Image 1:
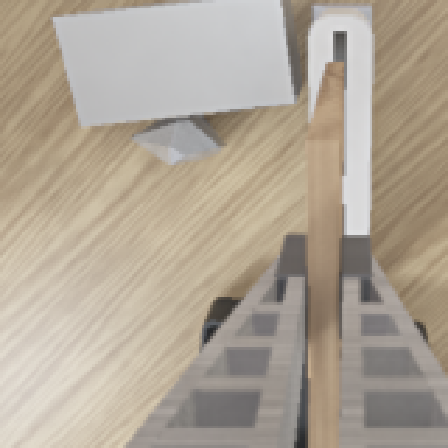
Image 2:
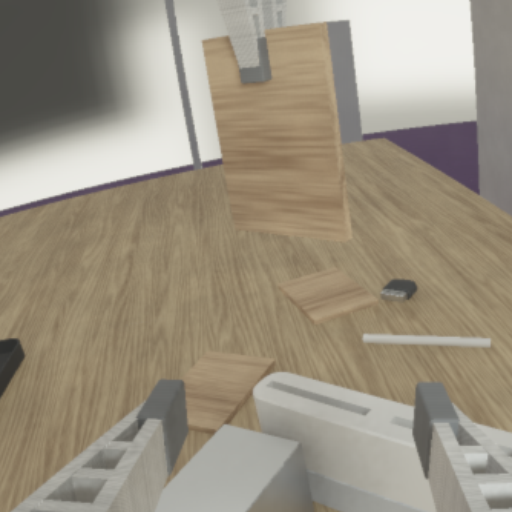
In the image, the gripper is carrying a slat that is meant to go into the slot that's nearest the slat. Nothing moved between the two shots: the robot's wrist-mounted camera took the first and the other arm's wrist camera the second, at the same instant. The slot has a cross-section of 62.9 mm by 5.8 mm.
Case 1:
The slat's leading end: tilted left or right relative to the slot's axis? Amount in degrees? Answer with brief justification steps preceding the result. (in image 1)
Leading end at [335, 166]
50 mm back along its center line: [330, 230]
If it were straight, that would be at [331, 231]
The difference has a component of 0.8 px left
At about 4.46 px/mm, that's 0.8 / 4.46 = 0.2 mm
Its rear end leans asin(0.2 / 50) = 0° that way
Answer: 0°
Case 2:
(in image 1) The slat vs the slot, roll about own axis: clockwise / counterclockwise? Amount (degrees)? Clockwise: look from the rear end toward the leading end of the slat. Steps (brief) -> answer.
Across its leading end, its midline runs from [326, 166] to [343, 166]
Matched to the slot, that would run from [326, 166] to [343, 166]
So it's rolled about 0°
Answer: 0°
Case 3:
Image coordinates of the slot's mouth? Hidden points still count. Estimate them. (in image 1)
[339, 106]
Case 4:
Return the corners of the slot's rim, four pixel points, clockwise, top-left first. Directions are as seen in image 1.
[332, 30], [347, 30], [345, 176], [332, 176]
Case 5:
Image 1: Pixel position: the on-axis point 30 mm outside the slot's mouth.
[338, 121]
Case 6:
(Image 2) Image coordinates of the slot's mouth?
[316, 397]
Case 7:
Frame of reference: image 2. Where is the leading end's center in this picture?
[290, 233]
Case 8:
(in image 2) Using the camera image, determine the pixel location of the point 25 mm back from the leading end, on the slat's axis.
[282, 180]
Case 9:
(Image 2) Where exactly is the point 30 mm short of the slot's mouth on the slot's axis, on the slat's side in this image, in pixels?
[308, 347]
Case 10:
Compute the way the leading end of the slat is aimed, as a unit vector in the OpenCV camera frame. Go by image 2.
[0.12, 0.86, 0.50]
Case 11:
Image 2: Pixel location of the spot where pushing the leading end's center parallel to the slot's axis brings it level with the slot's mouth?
[315, 397]
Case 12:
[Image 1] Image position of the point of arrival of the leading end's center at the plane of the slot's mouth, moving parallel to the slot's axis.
[338, 106]
